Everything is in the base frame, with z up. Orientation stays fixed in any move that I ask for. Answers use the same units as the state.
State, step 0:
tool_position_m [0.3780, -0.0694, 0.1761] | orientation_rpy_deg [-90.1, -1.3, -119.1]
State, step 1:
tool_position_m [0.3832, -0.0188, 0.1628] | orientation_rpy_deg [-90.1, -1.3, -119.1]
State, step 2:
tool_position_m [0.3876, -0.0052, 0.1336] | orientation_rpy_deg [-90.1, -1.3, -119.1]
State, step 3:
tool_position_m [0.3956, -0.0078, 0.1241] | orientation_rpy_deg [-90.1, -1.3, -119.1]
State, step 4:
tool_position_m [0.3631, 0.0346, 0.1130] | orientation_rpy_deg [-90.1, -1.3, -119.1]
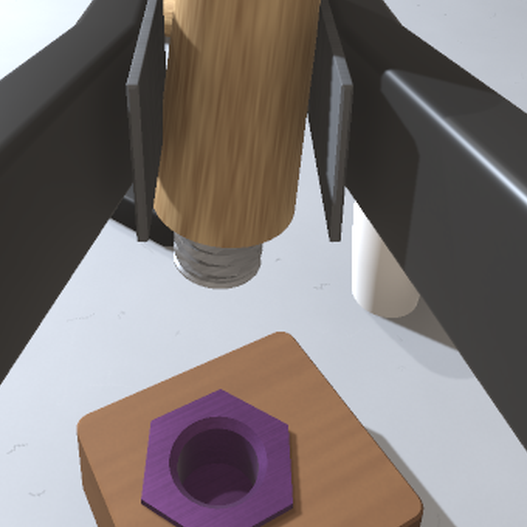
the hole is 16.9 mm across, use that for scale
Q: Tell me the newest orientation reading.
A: [-90.1, -1.3, -119.1]

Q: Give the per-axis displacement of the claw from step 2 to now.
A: [-0.0245, 0.0398, -0.0206]

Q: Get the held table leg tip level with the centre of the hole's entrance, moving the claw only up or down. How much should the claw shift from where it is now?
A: [0.0000, 0.0000, -0.0529]

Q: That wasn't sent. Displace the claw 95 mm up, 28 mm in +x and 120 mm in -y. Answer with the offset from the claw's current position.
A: [0.0280, -0.1200, 0.0950]
